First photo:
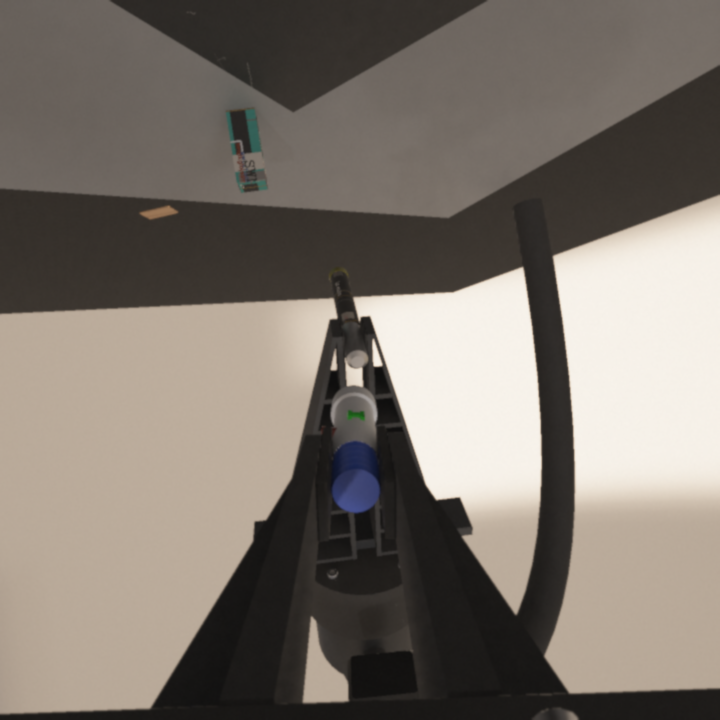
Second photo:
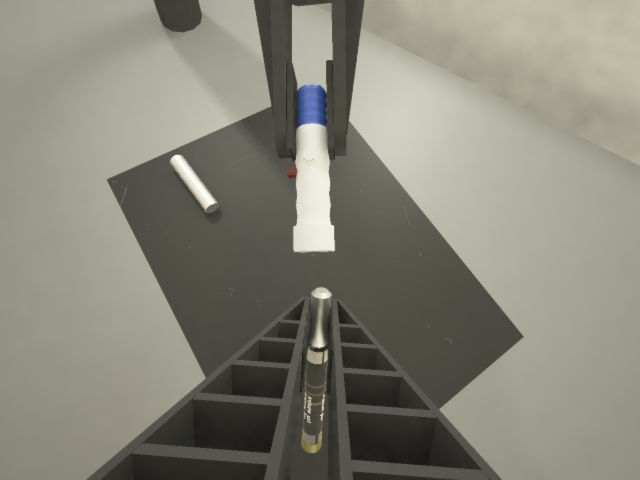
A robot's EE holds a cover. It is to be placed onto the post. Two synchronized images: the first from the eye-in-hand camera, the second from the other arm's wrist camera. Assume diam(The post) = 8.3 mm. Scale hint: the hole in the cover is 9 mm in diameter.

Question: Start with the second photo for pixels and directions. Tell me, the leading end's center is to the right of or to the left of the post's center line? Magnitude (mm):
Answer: 4 mm left
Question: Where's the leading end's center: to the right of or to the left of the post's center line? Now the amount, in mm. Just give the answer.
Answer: 4 mm left
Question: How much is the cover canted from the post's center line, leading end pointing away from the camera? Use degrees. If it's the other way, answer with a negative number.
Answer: -20
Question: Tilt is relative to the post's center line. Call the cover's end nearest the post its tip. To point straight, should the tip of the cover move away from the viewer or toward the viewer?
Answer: away
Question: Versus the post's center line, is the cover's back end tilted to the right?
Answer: No
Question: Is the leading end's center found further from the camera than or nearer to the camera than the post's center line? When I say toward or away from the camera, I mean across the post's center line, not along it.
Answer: Nearer
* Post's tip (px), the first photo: [357, 362]
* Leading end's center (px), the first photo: [353, 405]
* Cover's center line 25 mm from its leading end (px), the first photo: [354, 431]
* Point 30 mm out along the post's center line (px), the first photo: [368, 412]
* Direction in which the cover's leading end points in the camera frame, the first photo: [-0.02, -0.22, 0.98]
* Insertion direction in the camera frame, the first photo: [-0.12, -0.54, 0.83]
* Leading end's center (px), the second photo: [314, 251]
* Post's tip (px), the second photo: [321, 290]
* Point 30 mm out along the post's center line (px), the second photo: [326, 218]
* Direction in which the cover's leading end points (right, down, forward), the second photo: [0.02, 1.00, -0.06]
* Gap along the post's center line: 18 mm
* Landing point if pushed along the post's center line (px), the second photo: [311, 296]
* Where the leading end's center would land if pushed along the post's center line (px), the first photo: [348, 375]
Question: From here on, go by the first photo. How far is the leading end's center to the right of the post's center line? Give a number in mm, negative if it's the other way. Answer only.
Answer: -5
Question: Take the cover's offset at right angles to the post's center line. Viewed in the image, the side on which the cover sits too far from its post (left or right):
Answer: Left
